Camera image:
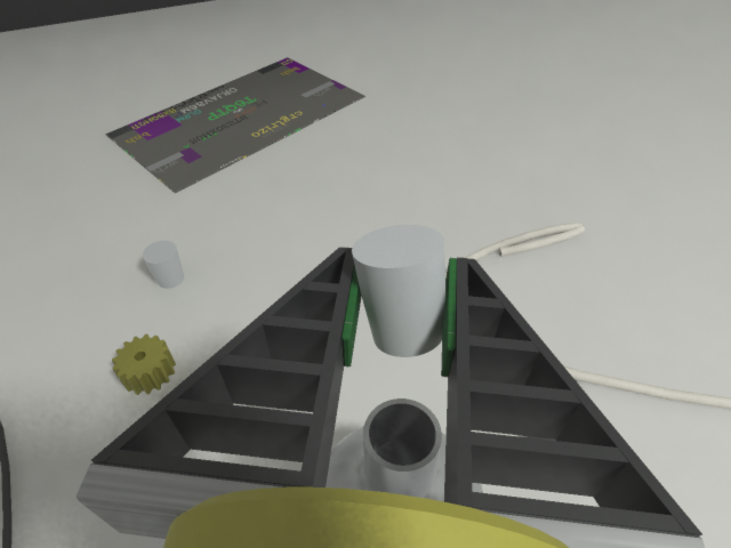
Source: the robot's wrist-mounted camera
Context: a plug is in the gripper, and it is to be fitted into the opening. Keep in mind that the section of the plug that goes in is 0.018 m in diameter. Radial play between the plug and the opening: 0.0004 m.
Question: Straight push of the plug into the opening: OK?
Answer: Not yet. Tilt the plug's rear end 8° to the right and 16° nearer to the camera, pivoting on its bottom. Shift the plug 2.1 mm nearer to the camera. Then push it straight in.
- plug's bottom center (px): (408, 334)
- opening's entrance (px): (402, 433)
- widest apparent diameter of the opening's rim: 67 px
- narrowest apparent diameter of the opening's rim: 61 px
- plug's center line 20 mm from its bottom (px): (399, 257)
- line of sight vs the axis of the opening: 27°
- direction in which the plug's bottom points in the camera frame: [0.13, 0.86, 0.49]
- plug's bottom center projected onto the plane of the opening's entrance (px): (403, 426)
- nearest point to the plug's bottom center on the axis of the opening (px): (407, 342)
